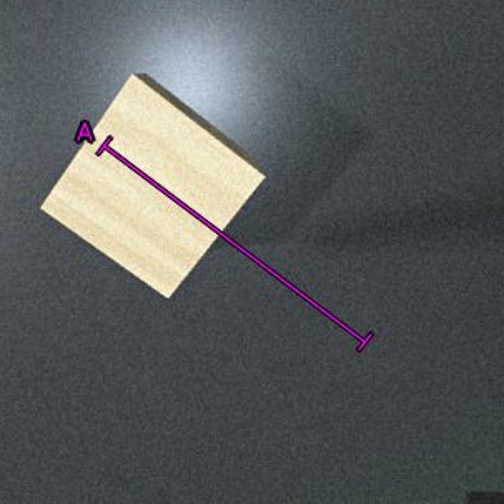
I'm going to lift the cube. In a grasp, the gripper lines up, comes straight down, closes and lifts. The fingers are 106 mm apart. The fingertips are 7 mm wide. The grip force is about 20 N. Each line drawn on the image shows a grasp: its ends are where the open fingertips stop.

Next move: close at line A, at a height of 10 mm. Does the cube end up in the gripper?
No.
